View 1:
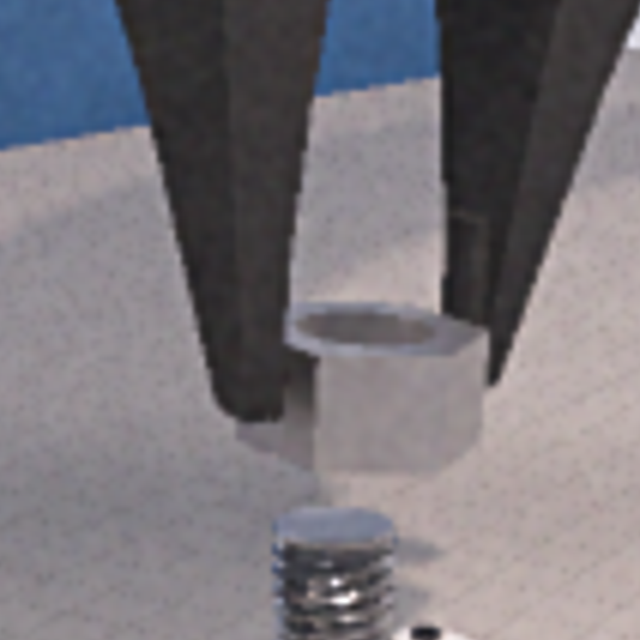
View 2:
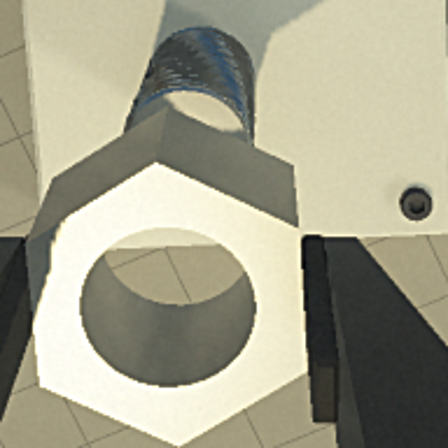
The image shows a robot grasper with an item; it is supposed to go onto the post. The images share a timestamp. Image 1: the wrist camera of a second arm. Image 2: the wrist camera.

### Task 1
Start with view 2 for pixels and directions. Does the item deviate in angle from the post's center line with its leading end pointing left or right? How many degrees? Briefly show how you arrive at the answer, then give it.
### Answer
Leading end at (178, 234)
10 mm back along its center line: (170, 286)
If it were straight, that would be at (168, 282)
The difference has a component of 2.7 px right
At about 10.22 px/mm, that's 2.7 / 10.22 = 0.3 mm
Its rear end leans asin(0.3 / 10) = 2° that way, so its leading end points left
So: left, 2°
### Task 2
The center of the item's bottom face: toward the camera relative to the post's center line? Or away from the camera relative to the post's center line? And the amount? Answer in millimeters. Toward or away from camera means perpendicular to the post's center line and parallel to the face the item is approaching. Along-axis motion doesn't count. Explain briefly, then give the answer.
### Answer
View 2: leading end at (178, 234), post at (186, 150)
View 1: leading end at (359, 442), post at (334, 523)
Let g be the gap along the axis, d the offset away from view 2's camera, and s the offset to the right in view 2
s ≈ 0.9 mm
In view 2 it looks 8.8 mm out along the axis: 0.39 g + 0.92 d - 0.01 s = 8.8
In view 1 it looks 9.5 mm out along the axis: 0.96 g - 0.27 d + 0.12 s = 9.5
Solving: g = 11.1 mm, d = 4.8 mm
So: away, 4.8 mm
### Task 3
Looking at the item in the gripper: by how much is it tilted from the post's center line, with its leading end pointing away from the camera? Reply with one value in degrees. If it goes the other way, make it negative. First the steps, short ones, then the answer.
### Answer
If it were straight, the item would be seen about 27° from end-on
It's seen about 30° from end-on
Its rear end leans 30 - 27 = 3° away from the camera, so its leading end points toward the camera
So: -3
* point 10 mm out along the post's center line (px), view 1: (335, 443)
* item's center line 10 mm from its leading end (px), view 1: (364, 359)
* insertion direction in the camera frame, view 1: [-0.01, 0.90, 0.44]
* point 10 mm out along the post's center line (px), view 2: (179, 186)
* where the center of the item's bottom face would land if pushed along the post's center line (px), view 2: (186, 189)
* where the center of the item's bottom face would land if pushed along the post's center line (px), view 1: (357, 533)
